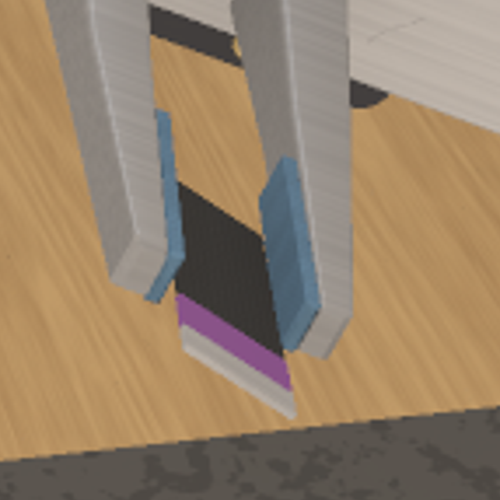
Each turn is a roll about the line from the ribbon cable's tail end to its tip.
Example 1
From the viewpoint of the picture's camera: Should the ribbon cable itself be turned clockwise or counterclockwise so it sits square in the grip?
Counterclockwise
